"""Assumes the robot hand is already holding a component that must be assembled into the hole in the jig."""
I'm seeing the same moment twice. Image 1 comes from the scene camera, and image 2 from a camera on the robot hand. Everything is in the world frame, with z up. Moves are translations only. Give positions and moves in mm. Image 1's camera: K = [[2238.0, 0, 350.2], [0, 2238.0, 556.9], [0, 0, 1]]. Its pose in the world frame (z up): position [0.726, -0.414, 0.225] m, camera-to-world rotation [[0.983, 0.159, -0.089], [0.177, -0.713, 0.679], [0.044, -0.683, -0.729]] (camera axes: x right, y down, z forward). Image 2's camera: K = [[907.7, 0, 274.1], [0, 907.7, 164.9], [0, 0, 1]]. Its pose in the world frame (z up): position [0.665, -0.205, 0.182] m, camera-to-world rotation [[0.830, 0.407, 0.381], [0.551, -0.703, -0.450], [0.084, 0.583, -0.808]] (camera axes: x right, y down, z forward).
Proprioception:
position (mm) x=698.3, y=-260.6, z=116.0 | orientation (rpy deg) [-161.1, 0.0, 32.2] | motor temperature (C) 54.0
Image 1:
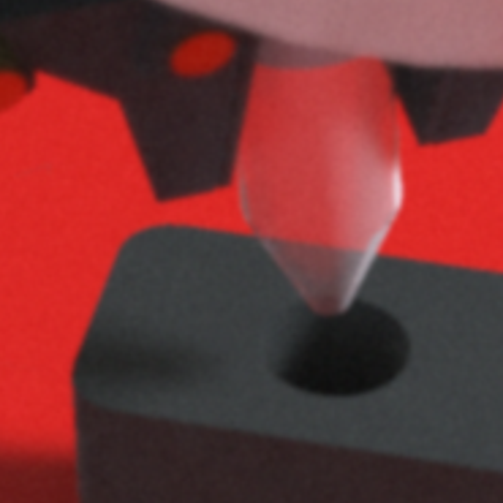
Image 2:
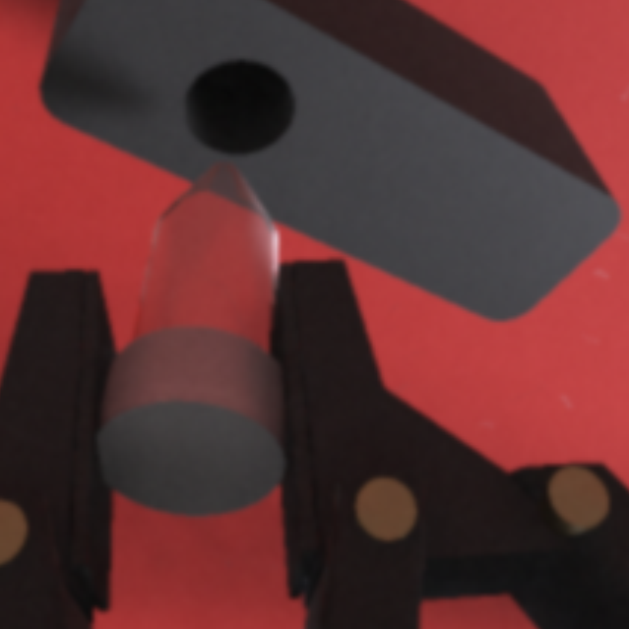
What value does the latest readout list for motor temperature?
54.0 C
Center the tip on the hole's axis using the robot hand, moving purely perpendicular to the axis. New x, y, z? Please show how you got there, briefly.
Now at x=698.3, y=-260.6, z=116.0
Move by x=0.1, y=4.3, z=0.0
x: 698.3 + 0.1 = 698.4
y: -260.6 + 4.3 = -256.3
z: 116.0 + 0.0 = 116.0
=> x=698.4, y=-256.3, z=116.0
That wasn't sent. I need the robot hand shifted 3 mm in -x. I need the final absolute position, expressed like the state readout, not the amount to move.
x=695.3, y=-260.6, z=116.0
